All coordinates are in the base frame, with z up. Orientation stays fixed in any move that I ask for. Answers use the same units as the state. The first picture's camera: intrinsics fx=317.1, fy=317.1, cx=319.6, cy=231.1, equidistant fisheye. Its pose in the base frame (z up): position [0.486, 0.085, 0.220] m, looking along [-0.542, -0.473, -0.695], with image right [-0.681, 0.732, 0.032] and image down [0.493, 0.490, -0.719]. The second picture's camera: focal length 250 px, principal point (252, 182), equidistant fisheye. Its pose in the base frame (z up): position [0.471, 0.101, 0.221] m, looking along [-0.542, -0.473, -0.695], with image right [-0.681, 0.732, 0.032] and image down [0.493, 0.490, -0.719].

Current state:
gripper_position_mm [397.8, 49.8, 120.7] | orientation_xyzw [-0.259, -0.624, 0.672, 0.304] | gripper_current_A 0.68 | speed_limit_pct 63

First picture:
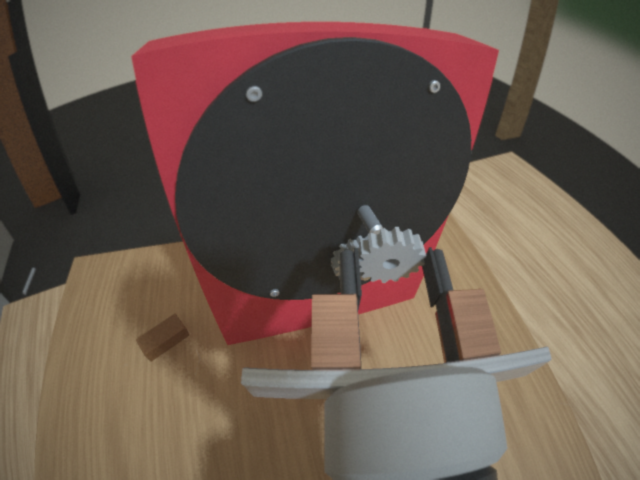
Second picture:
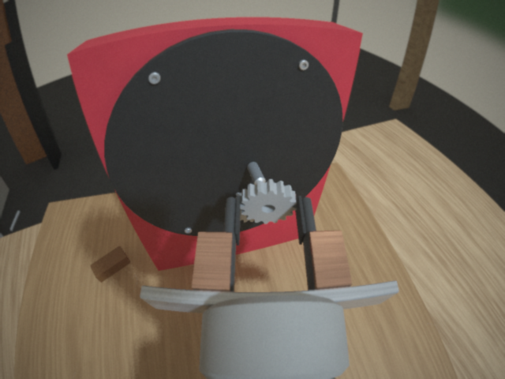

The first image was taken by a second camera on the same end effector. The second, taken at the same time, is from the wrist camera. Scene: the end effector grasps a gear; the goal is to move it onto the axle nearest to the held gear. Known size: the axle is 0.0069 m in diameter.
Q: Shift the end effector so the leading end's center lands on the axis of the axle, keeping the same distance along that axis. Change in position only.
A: [0.0, 0.0, -1.0]
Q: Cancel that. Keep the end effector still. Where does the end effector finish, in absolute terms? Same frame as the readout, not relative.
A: [397.8, 49.8, 120.7]
